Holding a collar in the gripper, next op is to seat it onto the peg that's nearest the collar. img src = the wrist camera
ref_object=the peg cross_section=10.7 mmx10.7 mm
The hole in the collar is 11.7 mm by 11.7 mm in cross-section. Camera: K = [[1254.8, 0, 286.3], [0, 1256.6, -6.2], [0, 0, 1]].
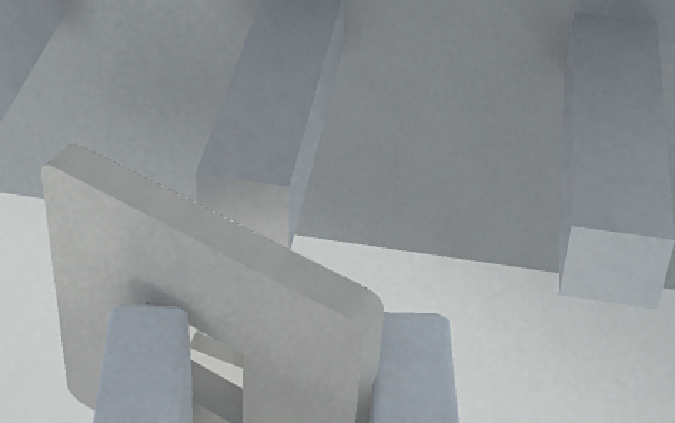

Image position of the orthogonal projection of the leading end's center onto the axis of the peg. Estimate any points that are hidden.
[204, 336]
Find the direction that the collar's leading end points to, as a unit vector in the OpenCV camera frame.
[0.54, -0.48, 0.69]
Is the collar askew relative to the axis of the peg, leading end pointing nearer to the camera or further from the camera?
nearer
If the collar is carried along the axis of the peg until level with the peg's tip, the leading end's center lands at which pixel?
[255, 216]
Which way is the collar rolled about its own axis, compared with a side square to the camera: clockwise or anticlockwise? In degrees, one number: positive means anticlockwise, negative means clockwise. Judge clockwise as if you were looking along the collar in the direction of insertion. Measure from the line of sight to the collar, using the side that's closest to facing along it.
25
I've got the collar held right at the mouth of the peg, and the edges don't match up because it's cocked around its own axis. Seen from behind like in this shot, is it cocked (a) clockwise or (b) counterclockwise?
a
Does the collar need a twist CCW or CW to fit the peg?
It needs a 2° twist CCW.
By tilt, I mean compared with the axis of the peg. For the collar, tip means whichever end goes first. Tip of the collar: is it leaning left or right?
Right.
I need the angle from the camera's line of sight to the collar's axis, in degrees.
59 degrees
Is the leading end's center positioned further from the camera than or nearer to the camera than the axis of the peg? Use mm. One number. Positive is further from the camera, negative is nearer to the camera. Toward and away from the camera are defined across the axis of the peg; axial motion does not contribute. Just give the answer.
-0.4
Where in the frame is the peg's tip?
[242, 215]
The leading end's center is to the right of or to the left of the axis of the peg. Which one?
right
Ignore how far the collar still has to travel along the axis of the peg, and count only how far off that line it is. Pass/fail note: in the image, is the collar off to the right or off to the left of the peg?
Off to the right
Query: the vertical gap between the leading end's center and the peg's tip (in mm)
17.7 mm
